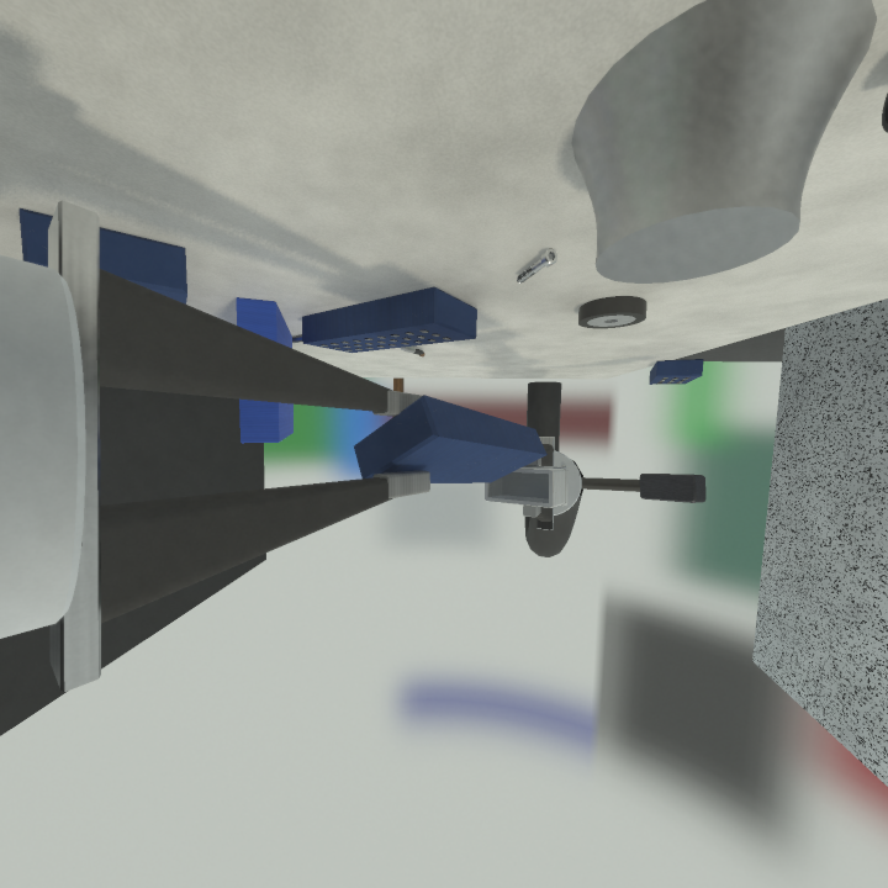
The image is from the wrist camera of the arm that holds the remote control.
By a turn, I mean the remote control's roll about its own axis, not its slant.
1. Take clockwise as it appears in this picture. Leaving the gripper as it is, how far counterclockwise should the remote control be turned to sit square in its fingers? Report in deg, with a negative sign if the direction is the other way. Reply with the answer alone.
-27

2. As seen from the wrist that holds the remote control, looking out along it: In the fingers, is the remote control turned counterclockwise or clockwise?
counterclockwise
